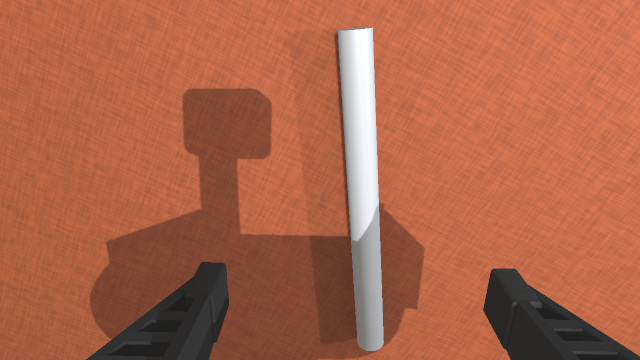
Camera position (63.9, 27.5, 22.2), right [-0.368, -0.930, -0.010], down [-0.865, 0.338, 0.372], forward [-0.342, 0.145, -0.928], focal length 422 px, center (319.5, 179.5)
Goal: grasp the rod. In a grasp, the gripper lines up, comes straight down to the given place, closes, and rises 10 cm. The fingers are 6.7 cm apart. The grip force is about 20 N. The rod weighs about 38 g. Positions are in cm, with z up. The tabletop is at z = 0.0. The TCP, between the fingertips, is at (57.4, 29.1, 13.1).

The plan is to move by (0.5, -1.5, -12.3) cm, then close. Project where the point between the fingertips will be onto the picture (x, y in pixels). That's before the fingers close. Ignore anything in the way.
(364, 126)

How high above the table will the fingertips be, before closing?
0.7 cm

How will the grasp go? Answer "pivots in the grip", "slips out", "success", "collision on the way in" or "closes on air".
success
